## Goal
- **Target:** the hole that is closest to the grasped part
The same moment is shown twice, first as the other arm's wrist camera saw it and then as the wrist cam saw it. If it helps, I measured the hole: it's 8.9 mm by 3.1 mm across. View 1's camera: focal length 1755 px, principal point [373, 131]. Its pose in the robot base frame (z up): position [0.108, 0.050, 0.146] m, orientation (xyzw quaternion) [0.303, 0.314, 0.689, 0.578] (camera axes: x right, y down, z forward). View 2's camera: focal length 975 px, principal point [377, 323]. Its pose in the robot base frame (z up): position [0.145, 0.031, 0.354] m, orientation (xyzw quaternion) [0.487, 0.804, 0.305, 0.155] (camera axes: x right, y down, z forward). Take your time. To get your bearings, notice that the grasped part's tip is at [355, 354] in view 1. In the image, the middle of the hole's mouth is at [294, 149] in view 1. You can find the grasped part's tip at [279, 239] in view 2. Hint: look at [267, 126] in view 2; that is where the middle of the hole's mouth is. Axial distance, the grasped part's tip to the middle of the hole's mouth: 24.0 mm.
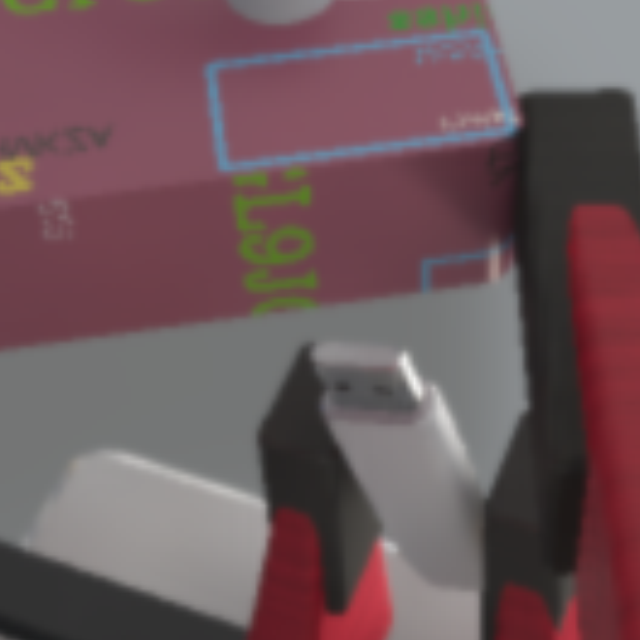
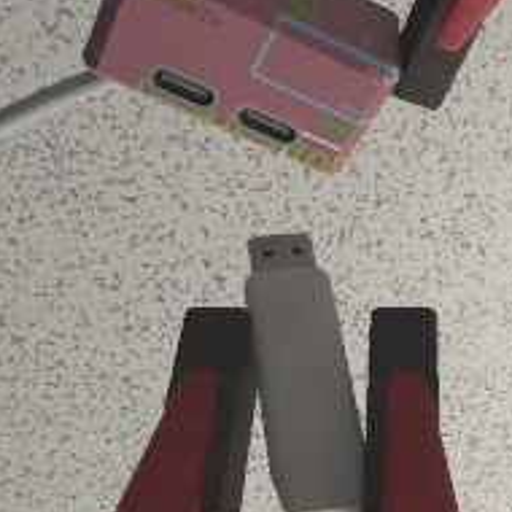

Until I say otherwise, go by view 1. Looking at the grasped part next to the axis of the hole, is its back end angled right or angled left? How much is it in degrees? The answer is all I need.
14 degrees right

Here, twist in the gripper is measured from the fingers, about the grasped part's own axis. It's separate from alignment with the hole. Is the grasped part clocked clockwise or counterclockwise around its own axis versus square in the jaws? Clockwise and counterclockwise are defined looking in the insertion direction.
Clockwise

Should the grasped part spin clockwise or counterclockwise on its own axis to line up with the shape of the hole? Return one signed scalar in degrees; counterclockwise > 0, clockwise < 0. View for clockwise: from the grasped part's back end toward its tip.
-24

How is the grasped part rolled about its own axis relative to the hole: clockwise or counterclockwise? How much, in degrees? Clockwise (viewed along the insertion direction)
24 degrees counterclockwise

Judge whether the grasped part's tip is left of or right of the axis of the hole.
Right
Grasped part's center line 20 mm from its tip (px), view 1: [415, 474]
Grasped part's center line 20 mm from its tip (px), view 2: [301, 367]
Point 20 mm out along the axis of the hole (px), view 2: [252, 216]
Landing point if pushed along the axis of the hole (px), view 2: [294, 129]
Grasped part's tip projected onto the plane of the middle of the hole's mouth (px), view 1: [345, 157]
